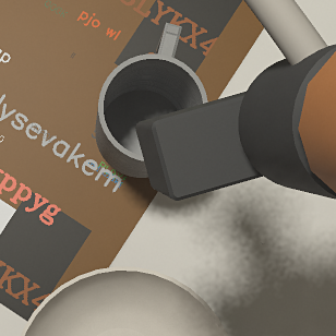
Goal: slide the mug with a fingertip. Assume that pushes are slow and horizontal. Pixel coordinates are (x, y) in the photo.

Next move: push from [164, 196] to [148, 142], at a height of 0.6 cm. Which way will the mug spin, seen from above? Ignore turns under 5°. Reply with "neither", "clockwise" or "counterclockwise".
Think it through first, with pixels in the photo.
In the photo, it goes mostly up.
The center of mass is at [148, 114]. Projected to the push's height, it's at [143, 123].
The push's line passes through the center of mass.
Pushing up, through the center of mass, slides it with almost no turn.
Answer: neither
